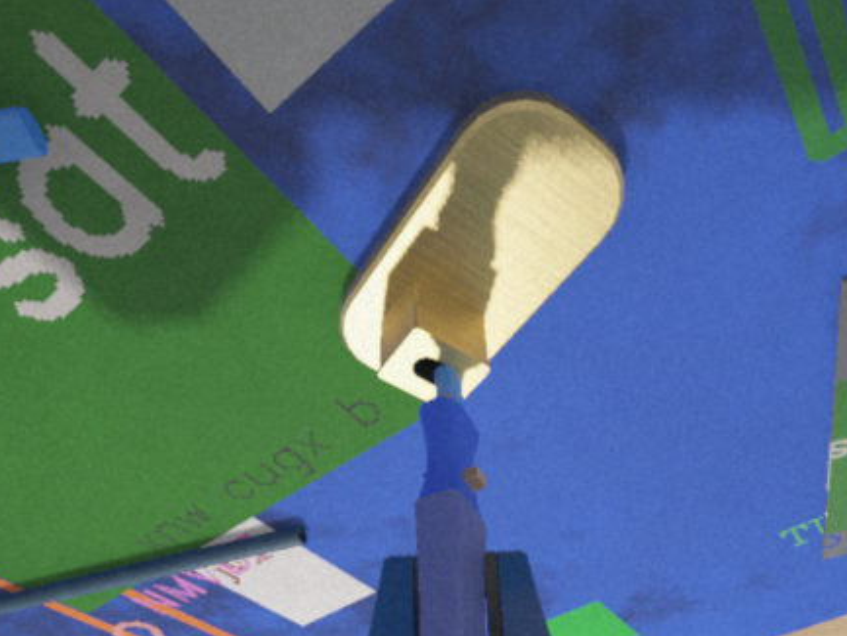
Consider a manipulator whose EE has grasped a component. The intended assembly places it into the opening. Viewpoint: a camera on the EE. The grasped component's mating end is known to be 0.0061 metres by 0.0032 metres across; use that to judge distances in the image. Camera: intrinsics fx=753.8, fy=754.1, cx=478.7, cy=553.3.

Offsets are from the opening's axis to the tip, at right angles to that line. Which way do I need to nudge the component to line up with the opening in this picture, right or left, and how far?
Left, 2.3 mm

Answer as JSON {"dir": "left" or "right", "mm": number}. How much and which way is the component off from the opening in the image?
{"dir": "right", "mm": 2.3}

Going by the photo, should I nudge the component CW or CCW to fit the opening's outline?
Nudge it 29° CCW.

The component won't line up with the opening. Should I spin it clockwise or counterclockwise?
Spin it 29° counterclockwise.

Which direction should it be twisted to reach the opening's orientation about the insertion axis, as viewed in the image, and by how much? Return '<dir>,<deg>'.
counterclockwise,29

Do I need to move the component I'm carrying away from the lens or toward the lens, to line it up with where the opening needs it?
I need to move it toward the lens.

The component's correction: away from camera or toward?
Toward the camera.

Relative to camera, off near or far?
Far

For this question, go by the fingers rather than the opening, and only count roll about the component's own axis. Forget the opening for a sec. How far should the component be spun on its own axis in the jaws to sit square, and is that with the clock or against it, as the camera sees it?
24 degrees with the clock
